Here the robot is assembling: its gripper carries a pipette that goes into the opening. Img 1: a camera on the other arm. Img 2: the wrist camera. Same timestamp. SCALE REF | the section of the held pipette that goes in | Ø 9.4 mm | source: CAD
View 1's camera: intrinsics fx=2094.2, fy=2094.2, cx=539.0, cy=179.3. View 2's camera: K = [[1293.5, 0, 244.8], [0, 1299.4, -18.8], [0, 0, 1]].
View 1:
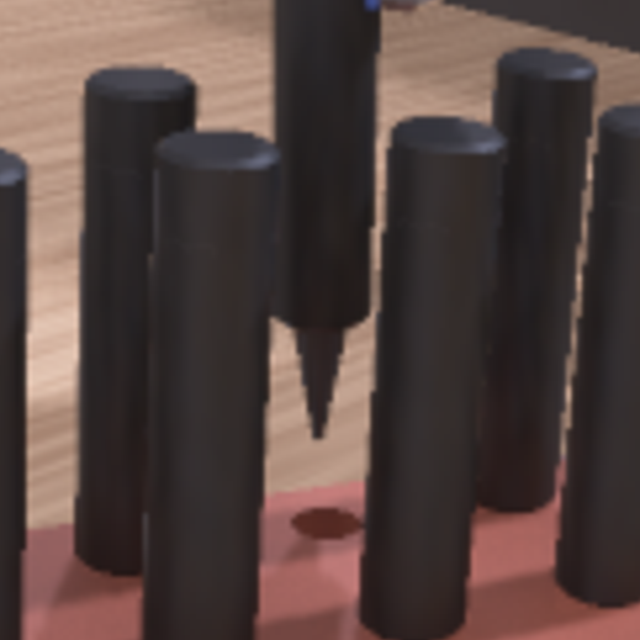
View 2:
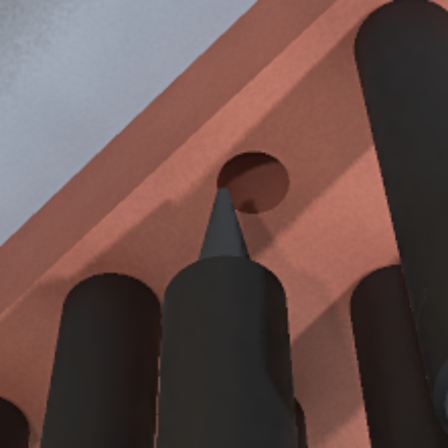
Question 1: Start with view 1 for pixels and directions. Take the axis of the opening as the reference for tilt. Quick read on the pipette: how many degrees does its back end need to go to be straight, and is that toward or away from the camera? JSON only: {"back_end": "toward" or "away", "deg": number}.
{"back_end": "away", "deg": 4}
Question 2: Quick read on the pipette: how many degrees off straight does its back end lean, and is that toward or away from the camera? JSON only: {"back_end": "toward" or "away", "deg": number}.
{"back_end": "toward", "deg": 4}
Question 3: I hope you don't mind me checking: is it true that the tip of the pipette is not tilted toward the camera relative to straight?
Yes
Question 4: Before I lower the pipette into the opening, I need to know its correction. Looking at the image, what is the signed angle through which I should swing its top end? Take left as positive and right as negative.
-2°
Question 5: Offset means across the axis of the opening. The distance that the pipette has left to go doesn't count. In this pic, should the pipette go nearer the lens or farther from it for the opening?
Nearer
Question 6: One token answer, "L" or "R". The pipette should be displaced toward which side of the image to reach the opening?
R
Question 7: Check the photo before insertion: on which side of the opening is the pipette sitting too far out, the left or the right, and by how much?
The left, 2.2 mm
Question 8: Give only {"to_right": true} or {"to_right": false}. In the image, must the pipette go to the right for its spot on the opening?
{"to_right": true}
